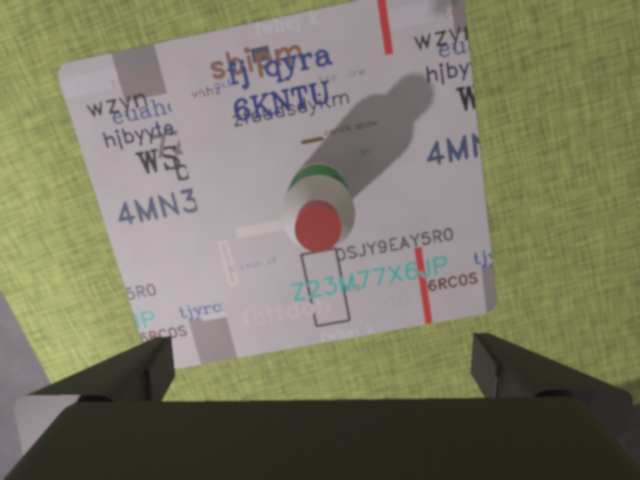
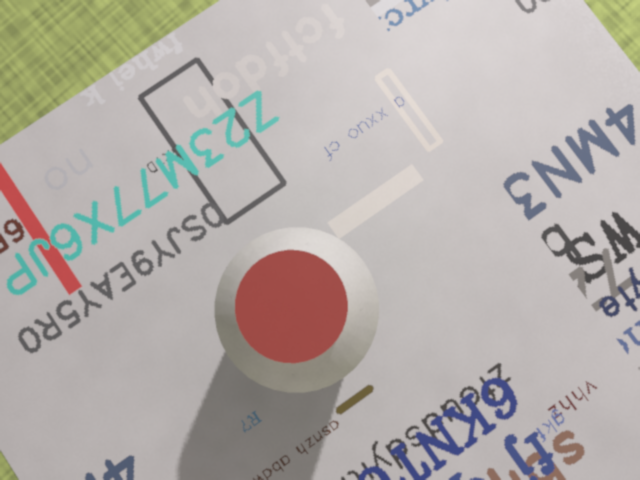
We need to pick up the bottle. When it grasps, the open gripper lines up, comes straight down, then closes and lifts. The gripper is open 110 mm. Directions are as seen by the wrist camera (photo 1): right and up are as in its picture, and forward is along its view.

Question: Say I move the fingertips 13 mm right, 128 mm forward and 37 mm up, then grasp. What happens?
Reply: A finger catches its edge, and pushes it aside.

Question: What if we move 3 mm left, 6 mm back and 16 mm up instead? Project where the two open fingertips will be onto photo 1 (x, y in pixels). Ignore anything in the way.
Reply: [158, 315] and [467, 311]

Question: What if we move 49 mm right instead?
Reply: [306, 356] and [604, 352]
